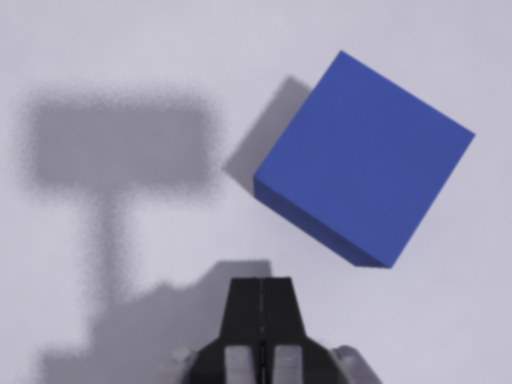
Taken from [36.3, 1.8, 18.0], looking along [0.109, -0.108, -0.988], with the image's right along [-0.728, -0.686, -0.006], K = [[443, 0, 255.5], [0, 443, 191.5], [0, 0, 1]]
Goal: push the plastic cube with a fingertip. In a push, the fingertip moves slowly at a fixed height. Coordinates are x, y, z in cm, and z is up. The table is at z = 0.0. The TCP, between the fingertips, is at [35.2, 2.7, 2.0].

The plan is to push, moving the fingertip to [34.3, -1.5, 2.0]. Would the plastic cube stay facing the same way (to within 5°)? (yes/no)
no
